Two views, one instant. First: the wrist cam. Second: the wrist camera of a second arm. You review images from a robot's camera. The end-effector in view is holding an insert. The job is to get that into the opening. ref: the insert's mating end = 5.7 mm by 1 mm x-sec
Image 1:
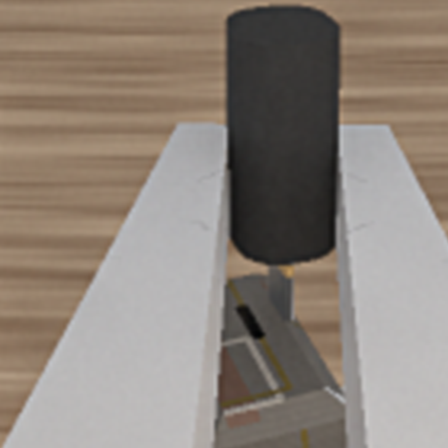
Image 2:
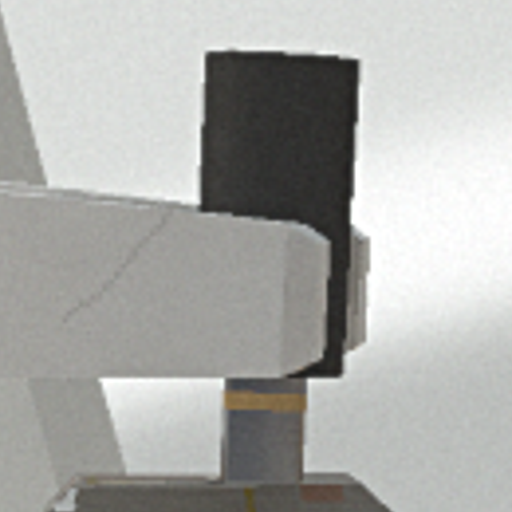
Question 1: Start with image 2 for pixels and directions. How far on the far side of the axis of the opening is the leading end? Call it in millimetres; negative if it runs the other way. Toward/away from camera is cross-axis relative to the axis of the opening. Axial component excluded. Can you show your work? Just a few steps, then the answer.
Image 2: leading end at (260, 481), opening at (248, 481)
Image 1: leading end at (280, 308), opening at (250, 321)
Let g be the gap along the axis, d the offset away from image 2's camera, and s the offset to the right in image 2
s ≈ 0.9 mm
In image 2 it looks 0.0 mm out along the axis: 1.0 g + 0.09 d = 0.0
In image 1 it looks 3.0 mm across the axis (right is positive): -0.98 d - 0.2 s = 3.0
Solving: g = 0.3 mm, d = -3.2 mm
Answer: -3.2
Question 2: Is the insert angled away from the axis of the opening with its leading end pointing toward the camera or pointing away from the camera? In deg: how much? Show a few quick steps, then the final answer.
If it were straight, the insert would be seen about 85° from end-on
It's seen about 80° from end-on
Its back end leans 85 - 80 = 5° toward the camera, so its leading end points away from the camera
Answer: away, 5 degrees
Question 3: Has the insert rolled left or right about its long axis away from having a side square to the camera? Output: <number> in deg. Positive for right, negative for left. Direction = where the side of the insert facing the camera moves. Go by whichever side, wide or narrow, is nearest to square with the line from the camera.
5
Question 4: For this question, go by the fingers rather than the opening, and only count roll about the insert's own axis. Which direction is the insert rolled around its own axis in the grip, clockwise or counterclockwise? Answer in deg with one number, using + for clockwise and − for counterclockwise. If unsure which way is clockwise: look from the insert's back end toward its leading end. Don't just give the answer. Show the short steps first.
Across its leading end, its midline runs from (220, 480) to (301, 483)
Square in the fingers, that would run from (221, 478) to (300, 485)
So it's rolled about 19° counterclockwise
Answer: -19
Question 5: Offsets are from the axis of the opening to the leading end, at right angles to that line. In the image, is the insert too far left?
No
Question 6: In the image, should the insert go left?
Yes
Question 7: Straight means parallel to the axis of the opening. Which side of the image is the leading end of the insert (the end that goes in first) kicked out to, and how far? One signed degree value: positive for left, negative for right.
3°
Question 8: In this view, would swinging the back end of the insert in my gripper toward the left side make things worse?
No
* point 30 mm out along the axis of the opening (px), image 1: (229, 36)
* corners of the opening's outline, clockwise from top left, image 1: (233, 306), (247, 303), (266, 337), (253, 340)
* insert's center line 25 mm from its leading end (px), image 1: (282, 67)
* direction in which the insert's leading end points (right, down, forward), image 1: [0.00, 0.96, 0.27]
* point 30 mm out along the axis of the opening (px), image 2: (245, 58)
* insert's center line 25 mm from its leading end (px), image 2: (279, 117)
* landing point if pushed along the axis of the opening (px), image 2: (260, 485)
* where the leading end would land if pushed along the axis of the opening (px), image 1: (280, 310)
